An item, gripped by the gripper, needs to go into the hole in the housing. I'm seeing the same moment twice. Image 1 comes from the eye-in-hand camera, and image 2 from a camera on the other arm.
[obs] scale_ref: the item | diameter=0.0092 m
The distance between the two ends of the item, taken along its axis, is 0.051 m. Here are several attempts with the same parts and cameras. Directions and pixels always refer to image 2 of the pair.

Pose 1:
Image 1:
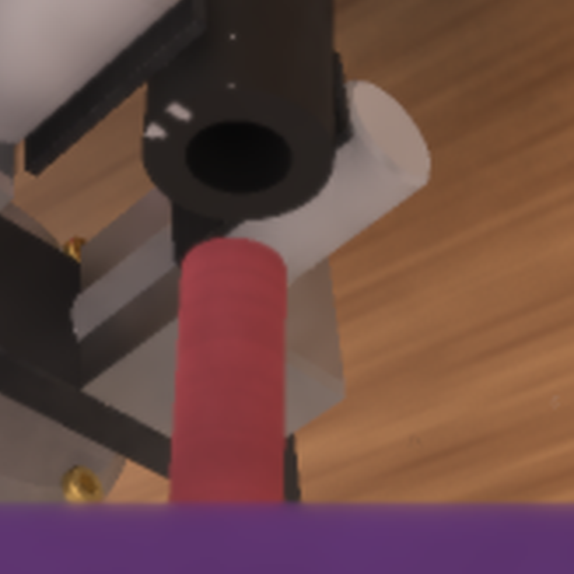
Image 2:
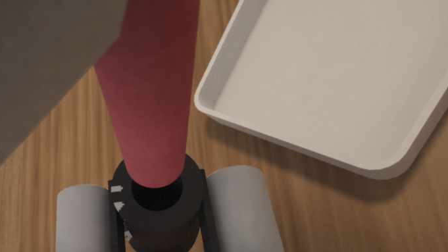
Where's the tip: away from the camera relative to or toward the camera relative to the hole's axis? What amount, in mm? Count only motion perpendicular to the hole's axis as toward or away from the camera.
0.2 mm toward
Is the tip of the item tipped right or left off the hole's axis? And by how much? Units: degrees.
0°
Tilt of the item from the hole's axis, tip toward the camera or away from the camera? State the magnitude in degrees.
0°
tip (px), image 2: (154, 160)

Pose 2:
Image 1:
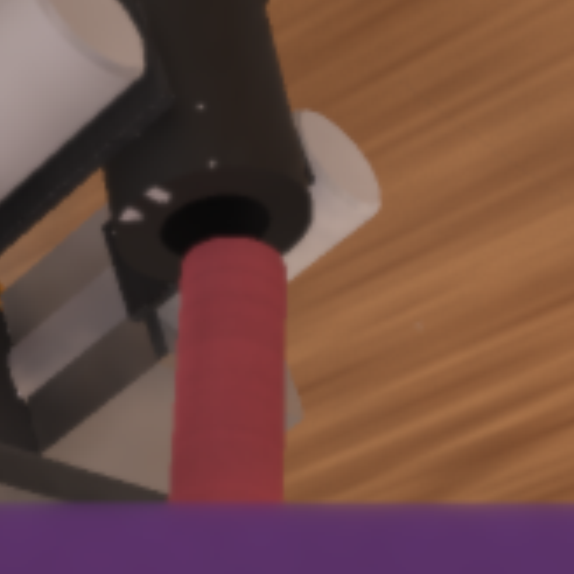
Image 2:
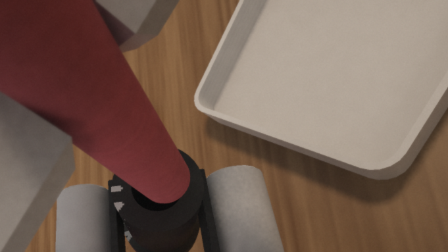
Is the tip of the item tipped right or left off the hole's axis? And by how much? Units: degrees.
12° right
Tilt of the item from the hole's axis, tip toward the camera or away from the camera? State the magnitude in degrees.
5° away
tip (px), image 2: (164, 178)

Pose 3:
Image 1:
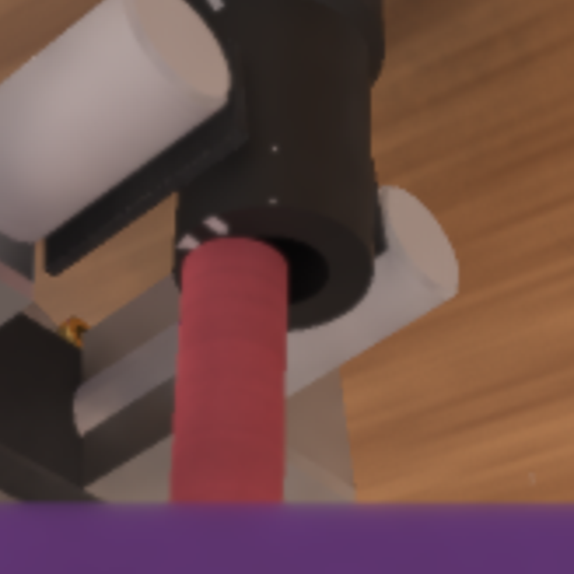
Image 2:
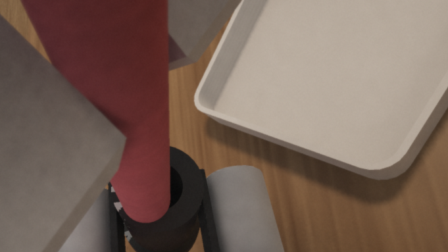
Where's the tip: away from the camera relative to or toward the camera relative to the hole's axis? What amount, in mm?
2.2 mm toward
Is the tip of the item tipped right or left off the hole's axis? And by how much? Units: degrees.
0°
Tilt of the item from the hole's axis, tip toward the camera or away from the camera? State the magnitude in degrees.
0°
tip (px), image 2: (145, 199)

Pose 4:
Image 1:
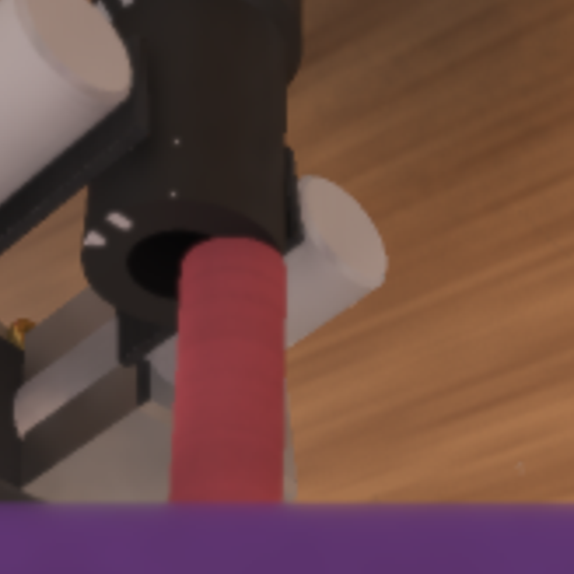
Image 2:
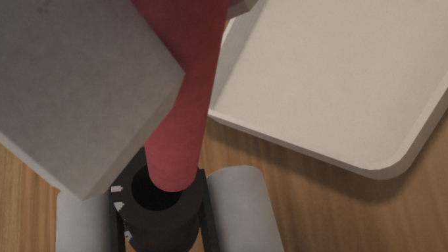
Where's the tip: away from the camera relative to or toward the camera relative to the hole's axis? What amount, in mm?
3.2 mm away
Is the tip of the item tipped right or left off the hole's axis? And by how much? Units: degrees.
0°
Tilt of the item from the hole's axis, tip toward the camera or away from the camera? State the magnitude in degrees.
0°
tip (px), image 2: (172, 169)
